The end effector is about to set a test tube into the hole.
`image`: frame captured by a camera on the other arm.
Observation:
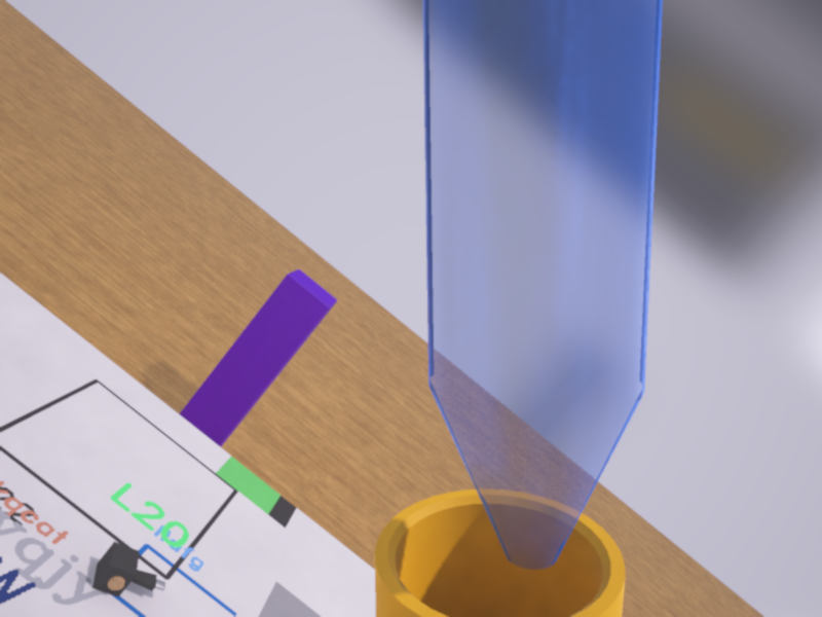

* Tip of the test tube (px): (531, 555)
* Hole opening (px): (497, 551)
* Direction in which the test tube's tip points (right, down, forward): [0.02, 0.98, 0.20]
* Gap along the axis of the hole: 0 mm
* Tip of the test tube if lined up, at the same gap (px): (497, 548)
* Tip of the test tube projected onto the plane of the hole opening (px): (531, 558)
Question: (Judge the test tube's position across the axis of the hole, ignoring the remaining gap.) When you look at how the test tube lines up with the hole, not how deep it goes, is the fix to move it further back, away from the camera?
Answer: Yes
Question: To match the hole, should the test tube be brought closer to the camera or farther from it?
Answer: Farther
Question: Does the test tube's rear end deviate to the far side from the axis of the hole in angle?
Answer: Yes
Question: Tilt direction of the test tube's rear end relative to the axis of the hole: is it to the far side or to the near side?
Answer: Far side
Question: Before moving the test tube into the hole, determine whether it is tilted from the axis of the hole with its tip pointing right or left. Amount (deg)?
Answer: 1.7° right
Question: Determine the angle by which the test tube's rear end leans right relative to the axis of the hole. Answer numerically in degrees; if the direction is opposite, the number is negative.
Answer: -1.7
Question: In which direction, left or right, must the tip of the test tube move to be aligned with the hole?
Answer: Left
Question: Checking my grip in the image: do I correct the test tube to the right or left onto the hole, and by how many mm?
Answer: Left, 3 mm
